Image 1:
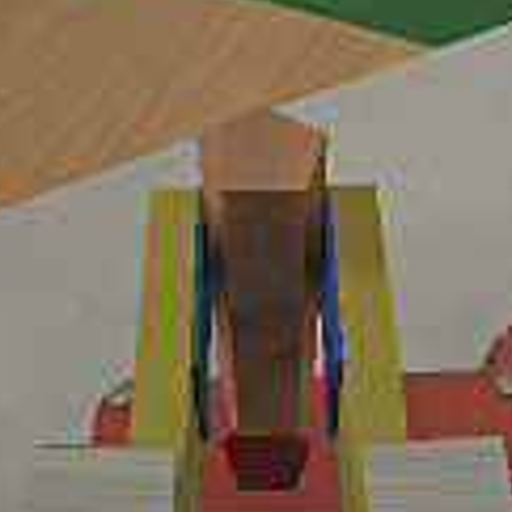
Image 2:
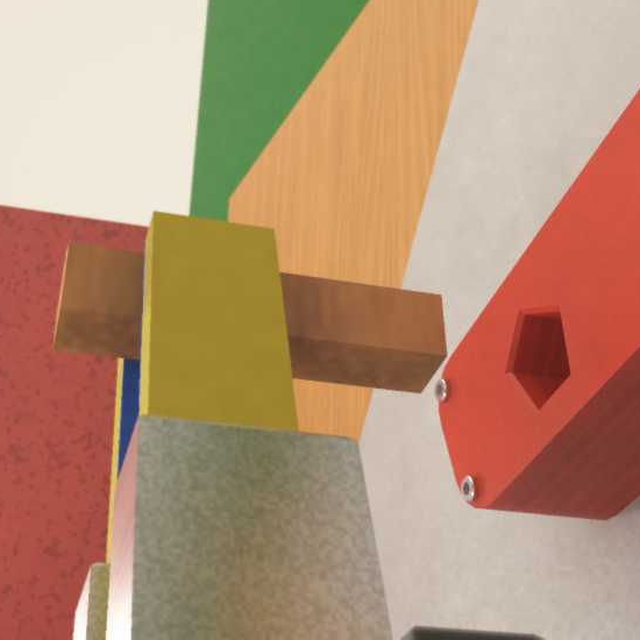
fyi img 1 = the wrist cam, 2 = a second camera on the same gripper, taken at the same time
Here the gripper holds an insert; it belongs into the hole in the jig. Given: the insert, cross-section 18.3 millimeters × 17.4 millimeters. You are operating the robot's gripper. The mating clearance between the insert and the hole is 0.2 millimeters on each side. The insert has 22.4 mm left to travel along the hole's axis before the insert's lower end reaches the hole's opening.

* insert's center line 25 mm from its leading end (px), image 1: (266, 323)
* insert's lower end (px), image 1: (267, 399)
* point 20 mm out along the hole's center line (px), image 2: (436, 342)
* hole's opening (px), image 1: (268, 454)
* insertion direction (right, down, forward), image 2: [0.97, 0.14, 0.17]
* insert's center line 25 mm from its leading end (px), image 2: (292, 322)
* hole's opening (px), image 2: (536, 355)
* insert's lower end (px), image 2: (424, 339)
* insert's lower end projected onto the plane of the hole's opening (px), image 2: (536, 354)
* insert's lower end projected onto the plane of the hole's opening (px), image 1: (268, 453)
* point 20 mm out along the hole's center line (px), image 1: (267, 406)
